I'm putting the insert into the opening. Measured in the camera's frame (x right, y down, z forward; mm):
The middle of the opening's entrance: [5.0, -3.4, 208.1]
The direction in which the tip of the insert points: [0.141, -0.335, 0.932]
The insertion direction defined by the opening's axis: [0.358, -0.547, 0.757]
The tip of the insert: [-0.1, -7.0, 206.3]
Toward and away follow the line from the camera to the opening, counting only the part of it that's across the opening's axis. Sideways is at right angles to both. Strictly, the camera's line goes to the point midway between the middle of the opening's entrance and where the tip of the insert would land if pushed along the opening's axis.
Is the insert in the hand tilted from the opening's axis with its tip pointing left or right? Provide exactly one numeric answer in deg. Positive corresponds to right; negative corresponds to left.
-4
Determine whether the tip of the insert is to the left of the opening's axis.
yes
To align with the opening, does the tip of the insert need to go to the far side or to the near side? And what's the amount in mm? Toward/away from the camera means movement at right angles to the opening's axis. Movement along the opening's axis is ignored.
1.3 mm to the far side
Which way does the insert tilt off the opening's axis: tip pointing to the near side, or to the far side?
far side
